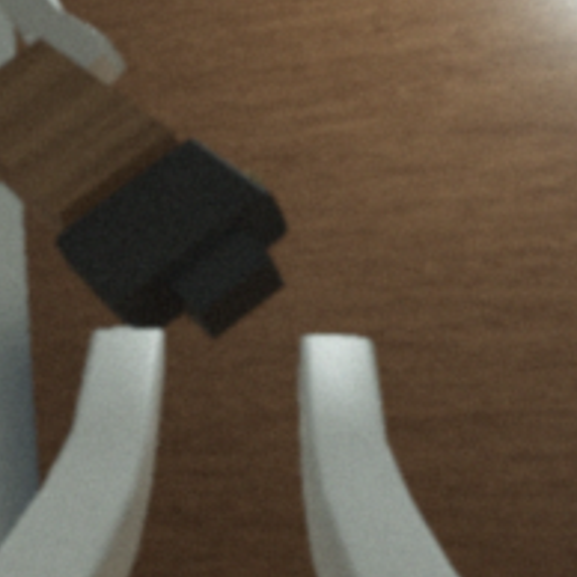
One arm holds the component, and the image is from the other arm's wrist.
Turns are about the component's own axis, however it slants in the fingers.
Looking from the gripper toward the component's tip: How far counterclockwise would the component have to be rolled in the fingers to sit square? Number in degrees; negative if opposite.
-6
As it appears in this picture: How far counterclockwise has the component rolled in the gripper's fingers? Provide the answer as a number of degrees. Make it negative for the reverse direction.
-6
